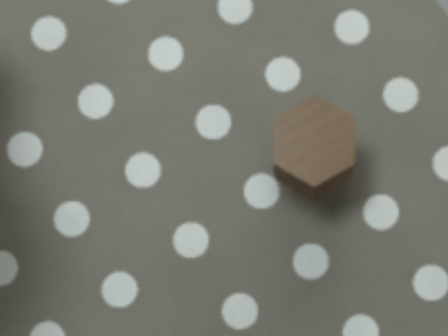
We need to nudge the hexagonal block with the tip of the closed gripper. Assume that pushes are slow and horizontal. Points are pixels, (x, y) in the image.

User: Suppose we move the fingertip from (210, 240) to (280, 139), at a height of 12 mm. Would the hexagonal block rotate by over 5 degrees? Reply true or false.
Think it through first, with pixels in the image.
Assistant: In the image, it goes mostly up.
The center of mass is at (313, 148).
The push's line passes left of the center of mass.
Pushing up, left of the center of mass, turns it clockwise.
Answer: true
